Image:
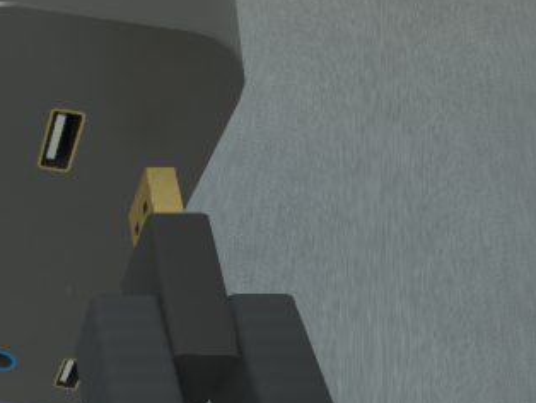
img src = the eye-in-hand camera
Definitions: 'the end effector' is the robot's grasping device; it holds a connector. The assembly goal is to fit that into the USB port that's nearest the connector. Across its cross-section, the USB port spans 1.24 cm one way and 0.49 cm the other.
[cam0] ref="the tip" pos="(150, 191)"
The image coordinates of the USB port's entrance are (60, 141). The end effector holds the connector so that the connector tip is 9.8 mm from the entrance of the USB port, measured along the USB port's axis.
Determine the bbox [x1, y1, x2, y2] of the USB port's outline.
[39, 110, 83, 170]
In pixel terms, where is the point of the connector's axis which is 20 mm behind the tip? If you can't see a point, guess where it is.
(169, 292)
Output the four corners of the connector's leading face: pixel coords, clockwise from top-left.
(145, 165), (174, 166), (154, 215), (128, 215)
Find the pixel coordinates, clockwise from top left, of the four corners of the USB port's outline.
(54, 110), (83, 114), (66, 170), (39, 165)
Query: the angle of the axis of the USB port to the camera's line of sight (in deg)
39
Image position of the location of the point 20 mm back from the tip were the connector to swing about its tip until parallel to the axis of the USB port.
(149, 284)
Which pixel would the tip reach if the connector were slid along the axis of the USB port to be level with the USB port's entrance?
(150, 152)
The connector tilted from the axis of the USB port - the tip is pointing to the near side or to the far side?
near side
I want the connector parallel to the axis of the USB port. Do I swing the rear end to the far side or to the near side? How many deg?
6° to the near side
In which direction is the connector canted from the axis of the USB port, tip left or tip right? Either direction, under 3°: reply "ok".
left
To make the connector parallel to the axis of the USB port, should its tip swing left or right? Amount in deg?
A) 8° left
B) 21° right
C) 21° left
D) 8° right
D
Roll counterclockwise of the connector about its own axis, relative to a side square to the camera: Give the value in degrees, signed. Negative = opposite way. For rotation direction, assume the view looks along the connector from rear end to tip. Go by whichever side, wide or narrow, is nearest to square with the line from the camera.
-21
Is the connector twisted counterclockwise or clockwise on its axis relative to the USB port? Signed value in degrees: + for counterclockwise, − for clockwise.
4
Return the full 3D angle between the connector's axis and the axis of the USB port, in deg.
10
